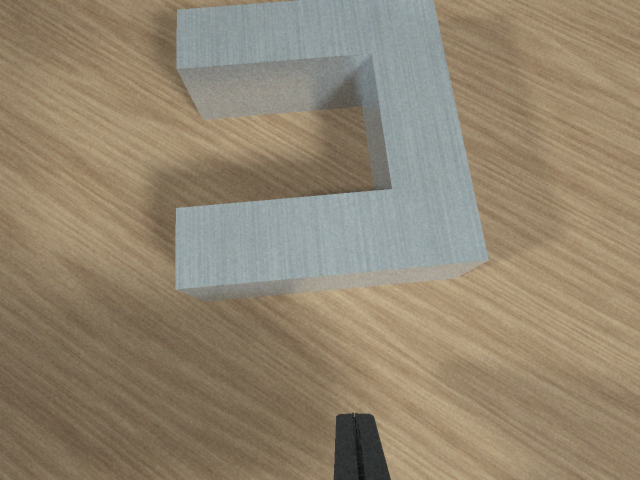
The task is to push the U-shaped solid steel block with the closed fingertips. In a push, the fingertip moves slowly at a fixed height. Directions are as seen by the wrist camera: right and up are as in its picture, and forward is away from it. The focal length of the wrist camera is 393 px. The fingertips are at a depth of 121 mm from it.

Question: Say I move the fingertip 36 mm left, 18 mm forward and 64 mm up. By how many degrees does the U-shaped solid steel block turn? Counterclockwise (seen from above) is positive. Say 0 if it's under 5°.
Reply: -15
